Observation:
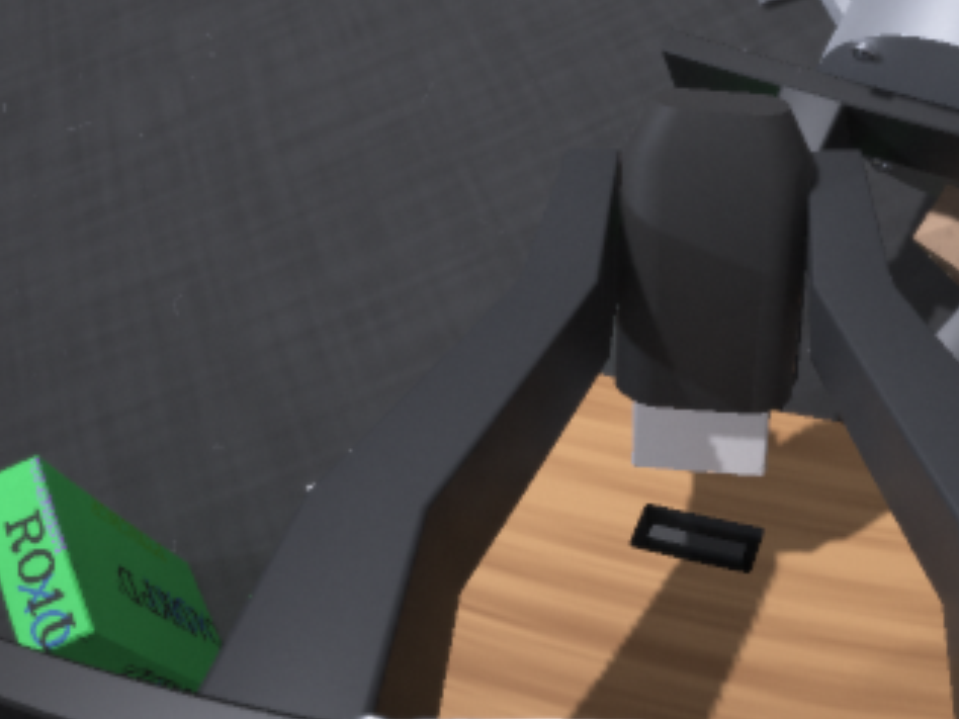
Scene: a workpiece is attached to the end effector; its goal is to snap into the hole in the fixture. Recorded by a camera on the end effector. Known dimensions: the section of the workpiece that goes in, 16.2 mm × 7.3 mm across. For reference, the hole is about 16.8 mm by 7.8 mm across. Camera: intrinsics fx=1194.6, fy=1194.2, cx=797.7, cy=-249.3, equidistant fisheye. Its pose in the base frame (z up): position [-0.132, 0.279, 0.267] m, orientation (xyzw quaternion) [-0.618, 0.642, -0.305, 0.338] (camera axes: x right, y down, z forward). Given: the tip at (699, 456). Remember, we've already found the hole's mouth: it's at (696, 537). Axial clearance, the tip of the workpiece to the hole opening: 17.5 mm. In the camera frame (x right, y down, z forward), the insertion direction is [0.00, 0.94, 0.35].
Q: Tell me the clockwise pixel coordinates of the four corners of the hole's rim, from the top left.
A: (645, 502), (765, 528), (750, 574), (627, 546)
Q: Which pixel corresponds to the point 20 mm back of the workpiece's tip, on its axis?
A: (707, 322)
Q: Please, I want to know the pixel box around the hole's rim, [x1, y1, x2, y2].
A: [627, 502, 765, 574]
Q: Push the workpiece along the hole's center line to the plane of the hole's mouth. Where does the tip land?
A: (706, 528)
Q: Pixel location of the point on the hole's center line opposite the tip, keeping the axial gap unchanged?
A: (689, 467)
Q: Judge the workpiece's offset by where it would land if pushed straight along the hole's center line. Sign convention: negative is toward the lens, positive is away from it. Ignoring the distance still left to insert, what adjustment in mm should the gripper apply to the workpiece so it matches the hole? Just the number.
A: -2
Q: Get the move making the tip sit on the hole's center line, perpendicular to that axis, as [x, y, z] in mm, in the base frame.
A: [-1.6, 1.1, 0.5]
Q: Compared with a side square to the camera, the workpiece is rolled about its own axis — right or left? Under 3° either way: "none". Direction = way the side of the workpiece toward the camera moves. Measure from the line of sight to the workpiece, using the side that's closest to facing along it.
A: none
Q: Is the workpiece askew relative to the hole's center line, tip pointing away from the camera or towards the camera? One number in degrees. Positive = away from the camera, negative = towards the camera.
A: -18.8
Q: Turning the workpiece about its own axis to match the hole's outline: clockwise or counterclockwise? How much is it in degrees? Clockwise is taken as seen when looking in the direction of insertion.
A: 13.9° clockwise
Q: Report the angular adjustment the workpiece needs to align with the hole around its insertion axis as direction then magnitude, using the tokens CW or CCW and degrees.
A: CW 13.9
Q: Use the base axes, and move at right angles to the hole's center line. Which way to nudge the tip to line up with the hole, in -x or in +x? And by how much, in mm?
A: 2 mm -x
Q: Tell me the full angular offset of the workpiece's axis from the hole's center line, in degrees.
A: 19.9
